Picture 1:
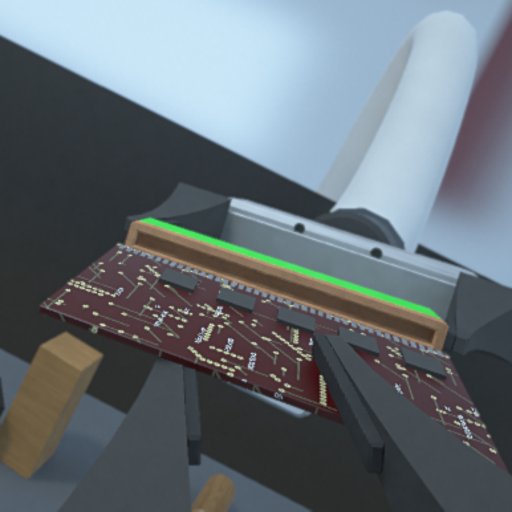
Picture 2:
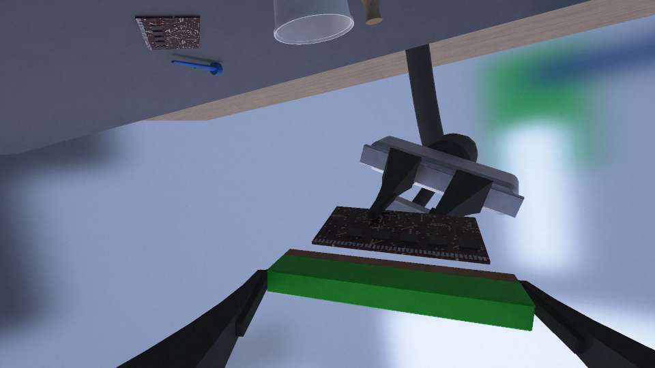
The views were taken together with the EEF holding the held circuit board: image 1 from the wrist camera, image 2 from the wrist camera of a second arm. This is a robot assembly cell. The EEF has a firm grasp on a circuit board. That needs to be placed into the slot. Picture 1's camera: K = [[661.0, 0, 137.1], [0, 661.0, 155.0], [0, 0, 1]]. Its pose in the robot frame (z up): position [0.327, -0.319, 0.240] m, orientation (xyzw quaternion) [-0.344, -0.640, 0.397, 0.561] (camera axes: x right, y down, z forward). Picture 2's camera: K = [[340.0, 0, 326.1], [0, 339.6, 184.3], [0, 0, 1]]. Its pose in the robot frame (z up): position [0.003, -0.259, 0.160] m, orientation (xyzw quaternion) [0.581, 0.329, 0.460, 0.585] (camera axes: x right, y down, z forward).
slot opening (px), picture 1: (276, 285)
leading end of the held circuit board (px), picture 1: (272, 298)
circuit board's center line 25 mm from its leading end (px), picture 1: (266, 332)
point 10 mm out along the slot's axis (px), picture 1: (275, 291)
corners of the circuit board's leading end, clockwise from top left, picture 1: (125, 245), (438, 350), (436, 356), (124, 251)
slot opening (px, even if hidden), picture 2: (392, 271)
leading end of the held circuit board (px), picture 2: (394, 252)
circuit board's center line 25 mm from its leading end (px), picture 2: (398, 230)
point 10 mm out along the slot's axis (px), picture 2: (393, 262)
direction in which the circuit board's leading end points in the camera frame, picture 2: [-0.27, 0.29, -0.92]
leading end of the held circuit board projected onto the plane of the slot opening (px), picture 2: (391, 270)
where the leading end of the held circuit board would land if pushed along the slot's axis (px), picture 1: (275, 285)
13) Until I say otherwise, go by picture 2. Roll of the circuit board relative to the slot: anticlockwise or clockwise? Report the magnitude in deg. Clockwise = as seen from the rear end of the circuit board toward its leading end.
0 degrees
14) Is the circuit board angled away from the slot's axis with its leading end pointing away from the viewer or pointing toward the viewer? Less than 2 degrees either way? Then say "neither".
away
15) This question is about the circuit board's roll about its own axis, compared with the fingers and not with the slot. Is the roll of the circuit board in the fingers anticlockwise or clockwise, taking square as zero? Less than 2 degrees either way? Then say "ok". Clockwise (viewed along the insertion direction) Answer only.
clockwise
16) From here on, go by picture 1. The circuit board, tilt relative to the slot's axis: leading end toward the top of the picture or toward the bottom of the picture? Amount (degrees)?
up, 8 degrees
